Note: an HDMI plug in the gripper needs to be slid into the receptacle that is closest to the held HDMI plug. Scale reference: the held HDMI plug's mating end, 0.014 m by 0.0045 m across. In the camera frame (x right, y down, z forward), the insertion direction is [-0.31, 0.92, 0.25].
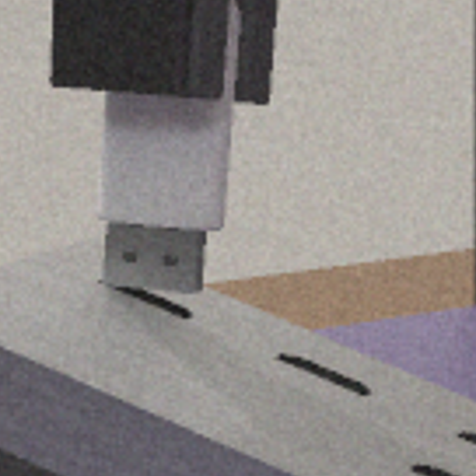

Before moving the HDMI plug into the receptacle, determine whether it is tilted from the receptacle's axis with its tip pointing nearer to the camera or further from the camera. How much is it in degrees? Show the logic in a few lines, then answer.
If it were straight, the HDMI plug would be seen about 72° from end-on
It's seen about 86° from end-on
Its tail end leans 86 - 72 = 14° further from the camera, so its tip points nearer to the camera
=> nearer, 14°
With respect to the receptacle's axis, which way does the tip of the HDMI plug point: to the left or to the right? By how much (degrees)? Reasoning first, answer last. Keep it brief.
Tip at x=154, y=289
20 mm back along its center line: x=165, y=146
If it were straight, that would be at x=194, y=156
The difference has a component of 30.9 px to the left
At about 7.28 px/mm, that's 30.9 / 7.28 = 4.2 mm
Its tail end leans asin(4.2 / 20) = 12° that way, so its tip points to the right
=> right, 12°
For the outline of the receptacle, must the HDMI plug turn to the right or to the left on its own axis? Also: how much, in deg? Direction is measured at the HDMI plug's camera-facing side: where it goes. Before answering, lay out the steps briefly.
Across its tip, its midline runs from x=109, y=284 to x=200, y=294
Matched to the receptacle, that would run from x=108, y=284 to x=200, y=294
So it's rolled about 1° to the left
=> right, 1°
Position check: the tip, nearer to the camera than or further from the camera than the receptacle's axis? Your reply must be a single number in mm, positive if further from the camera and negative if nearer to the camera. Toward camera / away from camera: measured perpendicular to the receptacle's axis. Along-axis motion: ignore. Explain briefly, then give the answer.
Tip at x=154, y=289, receptacle at x=148, y=297
Gap along the axis ≈ 2.1 mm
Pushed straight in, it lands at x=150, y=303
Its miss has a component of 4.4 px nearer to the camera
Scale that way ≈ 2.23 px/mm
Offset = 4.4 / 2.23 = 2.0 mm
=> -2.0
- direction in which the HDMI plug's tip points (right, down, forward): [-0.08, 1.00, 0.04]
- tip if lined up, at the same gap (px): x=152, y=284
